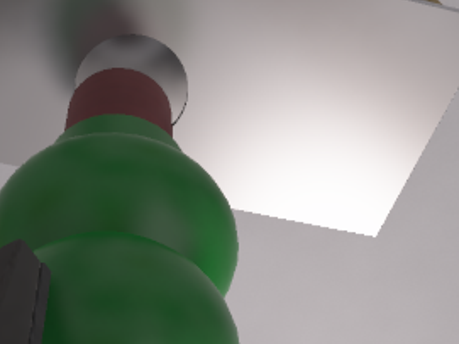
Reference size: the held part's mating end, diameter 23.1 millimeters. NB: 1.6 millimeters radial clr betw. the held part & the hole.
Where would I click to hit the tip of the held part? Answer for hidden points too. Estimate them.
(119,115)
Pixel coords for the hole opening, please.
(131,92)
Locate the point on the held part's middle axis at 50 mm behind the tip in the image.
(111,257)
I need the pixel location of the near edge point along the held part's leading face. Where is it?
(120,68)
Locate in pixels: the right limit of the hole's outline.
(188,93)
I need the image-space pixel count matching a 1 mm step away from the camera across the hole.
4.2
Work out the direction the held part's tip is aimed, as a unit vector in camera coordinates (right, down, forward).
[0.03, -0.69, 0.72]
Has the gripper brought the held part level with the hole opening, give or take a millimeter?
No
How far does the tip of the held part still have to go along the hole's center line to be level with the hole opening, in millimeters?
8.9 mm
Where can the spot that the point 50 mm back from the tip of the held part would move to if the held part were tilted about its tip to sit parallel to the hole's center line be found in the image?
(115,246)
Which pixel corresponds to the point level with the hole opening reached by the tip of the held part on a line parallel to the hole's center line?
(120,98)
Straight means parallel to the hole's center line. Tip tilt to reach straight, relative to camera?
3° away from the camera.
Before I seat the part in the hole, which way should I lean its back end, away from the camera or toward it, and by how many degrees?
Toward the camera, by 3 degrees.
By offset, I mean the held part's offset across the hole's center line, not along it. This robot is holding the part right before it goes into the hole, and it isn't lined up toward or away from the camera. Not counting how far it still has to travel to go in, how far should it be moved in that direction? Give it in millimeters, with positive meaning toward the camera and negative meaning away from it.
+1.6 mm
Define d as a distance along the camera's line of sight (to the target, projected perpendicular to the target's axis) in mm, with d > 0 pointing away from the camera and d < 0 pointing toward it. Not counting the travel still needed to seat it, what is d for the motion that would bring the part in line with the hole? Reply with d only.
-1.6
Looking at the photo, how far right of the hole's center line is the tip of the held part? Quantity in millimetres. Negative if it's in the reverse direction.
-2.5
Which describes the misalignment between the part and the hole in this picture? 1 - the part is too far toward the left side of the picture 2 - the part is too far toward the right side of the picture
1
